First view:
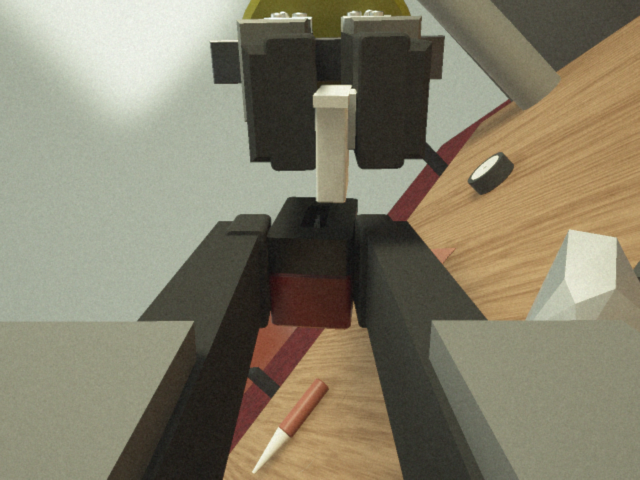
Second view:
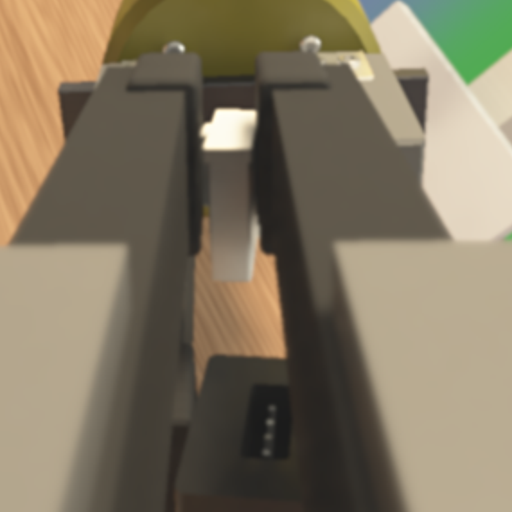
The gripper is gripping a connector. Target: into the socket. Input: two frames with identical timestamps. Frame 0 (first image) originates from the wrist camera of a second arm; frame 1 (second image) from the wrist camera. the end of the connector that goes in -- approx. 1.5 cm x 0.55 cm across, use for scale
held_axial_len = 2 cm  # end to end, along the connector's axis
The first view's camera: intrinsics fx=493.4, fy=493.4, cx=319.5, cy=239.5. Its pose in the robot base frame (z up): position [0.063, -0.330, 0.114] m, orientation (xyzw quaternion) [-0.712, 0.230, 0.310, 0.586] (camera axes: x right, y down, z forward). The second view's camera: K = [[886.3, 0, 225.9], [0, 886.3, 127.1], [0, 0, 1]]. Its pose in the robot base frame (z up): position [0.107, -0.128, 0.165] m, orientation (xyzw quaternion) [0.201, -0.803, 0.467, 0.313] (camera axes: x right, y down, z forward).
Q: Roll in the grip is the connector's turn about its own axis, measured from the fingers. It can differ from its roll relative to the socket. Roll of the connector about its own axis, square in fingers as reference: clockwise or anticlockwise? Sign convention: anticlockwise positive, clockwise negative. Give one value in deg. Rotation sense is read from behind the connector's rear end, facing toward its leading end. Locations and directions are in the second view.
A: -5
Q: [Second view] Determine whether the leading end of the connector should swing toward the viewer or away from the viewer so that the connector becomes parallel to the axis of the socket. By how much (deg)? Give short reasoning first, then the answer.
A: If it were straight, the connector would be seen about 64° from end-on
It's seen about 64° from end-on
Its rear end leans 64 - 64 = 0°
Final answer: 0°
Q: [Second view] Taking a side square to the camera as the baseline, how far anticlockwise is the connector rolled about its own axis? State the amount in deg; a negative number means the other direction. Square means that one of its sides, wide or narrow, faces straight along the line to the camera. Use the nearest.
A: -5
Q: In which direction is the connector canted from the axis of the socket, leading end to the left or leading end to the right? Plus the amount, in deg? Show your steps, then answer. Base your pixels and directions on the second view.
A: Leading end at [235, 258]
10 mm back along its center line: [234, 193]
If it were straight, that would be at [234, 193]
The difference has a component of 0.5 px to the left
At about 7.14 px/mm, that's 0.5 / 7.14 = 0.1 mm
Its rear end leans asin(0.1 / 10) = 1° that way, so its leading end points to the right
Final answer: Right, 1°
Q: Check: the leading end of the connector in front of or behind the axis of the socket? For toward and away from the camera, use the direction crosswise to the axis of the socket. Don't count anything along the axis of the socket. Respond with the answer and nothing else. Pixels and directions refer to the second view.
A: Behind
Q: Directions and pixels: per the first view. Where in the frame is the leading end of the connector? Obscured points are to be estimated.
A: [333, 191]
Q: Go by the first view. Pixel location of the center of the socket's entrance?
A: [316, 215]
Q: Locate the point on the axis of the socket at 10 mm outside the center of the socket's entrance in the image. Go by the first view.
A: [315, 177]
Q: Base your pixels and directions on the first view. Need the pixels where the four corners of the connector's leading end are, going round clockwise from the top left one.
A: [323, 180], [348, 180], [345, 203], [316, 202]
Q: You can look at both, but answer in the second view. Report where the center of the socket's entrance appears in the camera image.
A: [269, 419]
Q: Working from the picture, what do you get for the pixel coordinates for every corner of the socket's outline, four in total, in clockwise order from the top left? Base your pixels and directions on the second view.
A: [251, 383], [295, 385], [289, 460], [239, 457]
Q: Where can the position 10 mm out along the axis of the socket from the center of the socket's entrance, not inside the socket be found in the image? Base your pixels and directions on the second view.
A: [268, 349]
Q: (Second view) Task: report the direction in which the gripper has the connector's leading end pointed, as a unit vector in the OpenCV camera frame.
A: [0.02, 0.95, 0.30]
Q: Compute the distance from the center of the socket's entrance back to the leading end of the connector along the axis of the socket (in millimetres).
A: 12.8 mm
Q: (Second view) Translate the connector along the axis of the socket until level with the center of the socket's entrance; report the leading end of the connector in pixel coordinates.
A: [236, 337]
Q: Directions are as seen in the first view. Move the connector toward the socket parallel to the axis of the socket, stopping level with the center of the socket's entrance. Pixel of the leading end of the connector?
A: [333, 248]
